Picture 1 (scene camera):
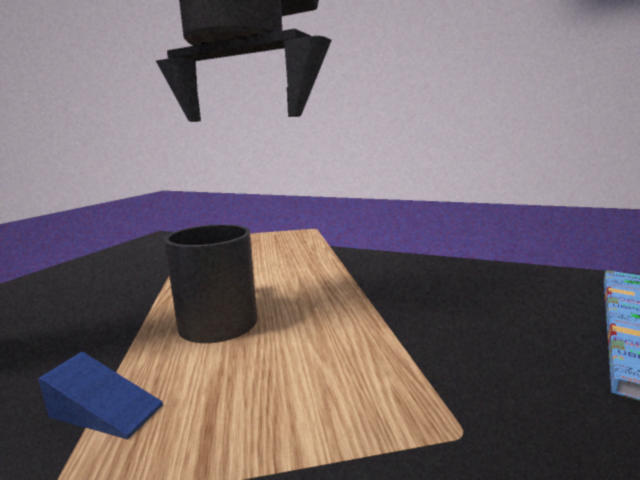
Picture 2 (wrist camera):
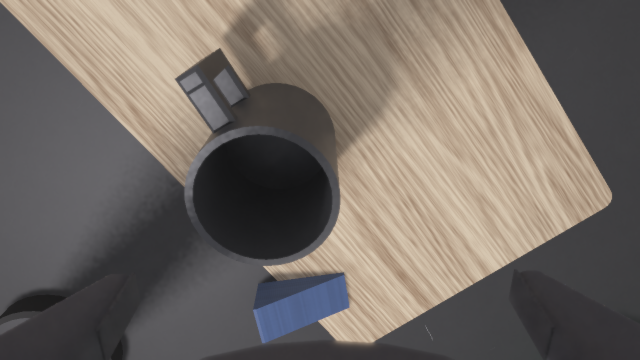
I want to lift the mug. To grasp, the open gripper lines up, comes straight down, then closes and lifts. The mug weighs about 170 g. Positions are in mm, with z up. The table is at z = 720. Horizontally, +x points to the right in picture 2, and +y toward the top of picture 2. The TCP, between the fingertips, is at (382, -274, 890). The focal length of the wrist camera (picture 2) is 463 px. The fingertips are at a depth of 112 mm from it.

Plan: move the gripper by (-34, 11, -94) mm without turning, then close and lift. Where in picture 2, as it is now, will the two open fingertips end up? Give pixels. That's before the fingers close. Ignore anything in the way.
(133, 125) and (349, 123)

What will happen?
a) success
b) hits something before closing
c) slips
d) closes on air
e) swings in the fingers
c

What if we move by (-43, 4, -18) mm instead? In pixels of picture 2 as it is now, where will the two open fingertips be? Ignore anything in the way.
(2, 235) and (330, 232)

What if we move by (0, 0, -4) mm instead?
(144, 276) and (504, 274)

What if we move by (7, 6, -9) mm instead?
(175, 246) and (531, 243)

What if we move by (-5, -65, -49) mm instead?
(196, 345) and (424, 344)

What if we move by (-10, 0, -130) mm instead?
(212, 125) and (393, 123)

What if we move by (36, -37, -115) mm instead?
(305, 205) and (485, 204)

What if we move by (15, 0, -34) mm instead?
(227, 218) and (518, 215)
